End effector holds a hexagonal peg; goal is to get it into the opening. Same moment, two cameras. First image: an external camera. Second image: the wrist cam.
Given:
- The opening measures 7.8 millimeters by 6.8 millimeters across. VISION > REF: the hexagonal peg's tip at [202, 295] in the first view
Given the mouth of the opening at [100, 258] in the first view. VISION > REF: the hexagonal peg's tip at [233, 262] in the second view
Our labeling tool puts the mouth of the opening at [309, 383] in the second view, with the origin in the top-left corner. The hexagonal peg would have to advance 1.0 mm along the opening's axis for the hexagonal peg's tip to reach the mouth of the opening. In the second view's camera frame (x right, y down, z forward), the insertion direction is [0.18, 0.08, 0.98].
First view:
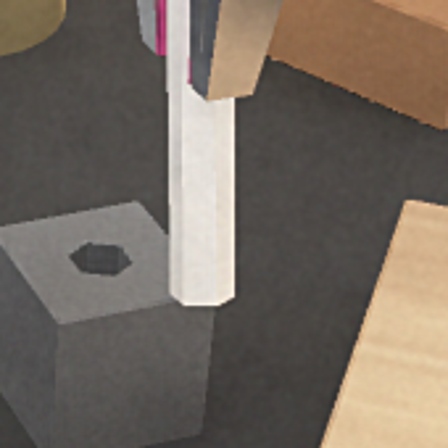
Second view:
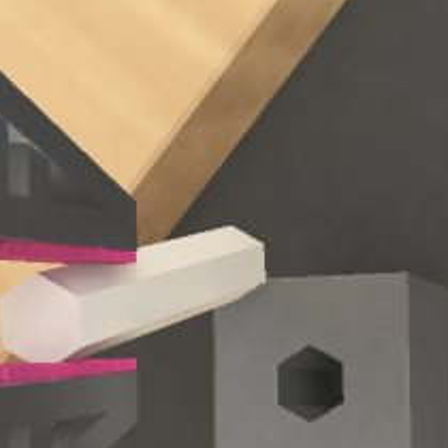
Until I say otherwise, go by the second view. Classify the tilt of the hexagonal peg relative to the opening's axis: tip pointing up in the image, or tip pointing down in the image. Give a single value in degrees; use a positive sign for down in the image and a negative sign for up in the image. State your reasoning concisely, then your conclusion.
Tip at [233, 262]
30 mm back along its center line: [89, 307]
If it were straight, that would be at [90, 218]
The difference has a component of 86.7 px down in the image
At about 12.66 px/mm, that's 86.7 / 12.66 = 6.8 mm
Its rear end leans asin(6.8 / 30) = 13° that way, so its tip points up in the image
Answer: -13

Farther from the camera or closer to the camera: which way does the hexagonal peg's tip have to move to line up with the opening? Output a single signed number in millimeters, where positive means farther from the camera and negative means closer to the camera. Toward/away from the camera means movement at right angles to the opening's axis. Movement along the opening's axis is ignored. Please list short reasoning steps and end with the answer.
The second view: tip at [233, 262], opening at [309, 383]
The first view: tip at [202, 295], opening at [100, 258]
Let g be the gap along the axis, d the offset away from the second view's camera, and s the offset downward in the second view
s ≈ -10.2 mm
In the second view it looks 8.7 mm out along the axis: 0.32 g + 0.94 d + 0.11 s = 8.7
In the first view it looks -3.4 mm out along the axis: 0.83 g + 0.13 d + 0.54 s = -3.4
Solving: g = 1.0 mm, d = 10.1 mm
Answer: -10.1

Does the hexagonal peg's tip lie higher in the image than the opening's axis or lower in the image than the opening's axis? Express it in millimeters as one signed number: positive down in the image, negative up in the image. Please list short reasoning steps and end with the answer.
Tip at [233, 262], opening at [309, 383]
Gap along the axis ≈ 1.0 mm
Pushed straight in, it lands at [237, 264]
Its miss has a component of 102.2 px up in the image
Scale that way ≈ 10.06 px/mm
Offset = 102.2 / 10.06 = 10.2 mm
Answer: -10.2

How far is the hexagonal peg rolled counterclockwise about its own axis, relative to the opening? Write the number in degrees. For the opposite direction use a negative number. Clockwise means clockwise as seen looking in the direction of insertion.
-2
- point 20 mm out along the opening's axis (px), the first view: [111, 116]
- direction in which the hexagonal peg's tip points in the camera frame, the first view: [0.08, 0.95, 0.32]
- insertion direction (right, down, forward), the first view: [0.03, 0.85, 0.52]
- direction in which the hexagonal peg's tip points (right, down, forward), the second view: [0.19, -0.15, 0.97]
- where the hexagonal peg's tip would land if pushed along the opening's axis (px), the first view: [201, 302]

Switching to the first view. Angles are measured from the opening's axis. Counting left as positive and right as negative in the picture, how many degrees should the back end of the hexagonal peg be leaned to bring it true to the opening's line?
-5°

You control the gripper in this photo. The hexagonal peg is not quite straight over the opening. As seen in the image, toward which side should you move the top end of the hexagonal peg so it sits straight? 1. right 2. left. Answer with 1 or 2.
1

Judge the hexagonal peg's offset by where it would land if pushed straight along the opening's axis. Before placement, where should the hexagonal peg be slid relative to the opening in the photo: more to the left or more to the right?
It should be slid more to the left.

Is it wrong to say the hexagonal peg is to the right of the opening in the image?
No
